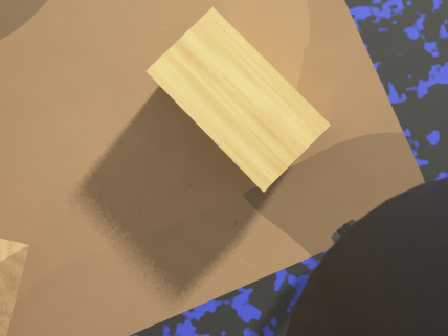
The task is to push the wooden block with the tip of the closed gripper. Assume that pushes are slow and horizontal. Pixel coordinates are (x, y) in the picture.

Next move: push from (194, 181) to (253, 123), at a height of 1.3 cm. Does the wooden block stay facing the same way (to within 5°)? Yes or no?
No
